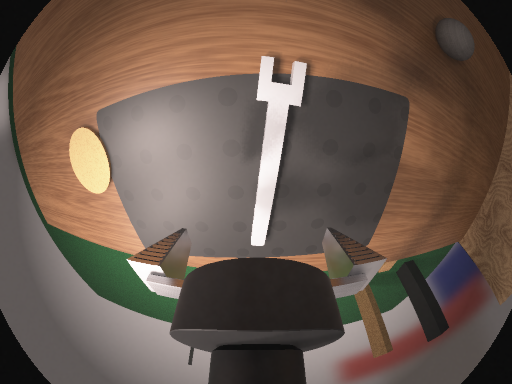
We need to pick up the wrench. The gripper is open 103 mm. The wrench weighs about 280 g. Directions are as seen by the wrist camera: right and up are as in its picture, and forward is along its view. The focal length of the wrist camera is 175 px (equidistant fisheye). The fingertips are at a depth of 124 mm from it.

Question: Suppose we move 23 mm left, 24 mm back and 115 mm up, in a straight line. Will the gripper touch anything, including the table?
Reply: No.

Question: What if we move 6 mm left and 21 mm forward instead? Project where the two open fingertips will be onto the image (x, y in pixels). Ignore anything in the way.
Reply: (191, 230) and (309, 230)

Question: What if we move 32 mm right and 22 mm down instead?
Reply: (231, 265) and (356, 257)

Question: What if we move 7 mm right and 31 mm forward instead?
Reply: (208, 228) and (318, 227)

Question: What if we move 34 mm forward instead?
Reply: (202, 227) and (311, 227)

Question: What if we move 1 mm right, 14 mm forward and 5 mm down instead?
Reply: (196, 237) and (318, 237)

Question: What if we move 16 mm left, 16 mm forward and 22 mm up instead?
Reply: (178, 206) and (300, 206)

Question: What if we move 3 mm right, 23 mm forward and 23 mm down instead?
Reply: (203, 254) and (316, 253)

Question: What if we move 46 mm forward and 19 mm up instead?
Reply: (205, 207) and (308, 206)
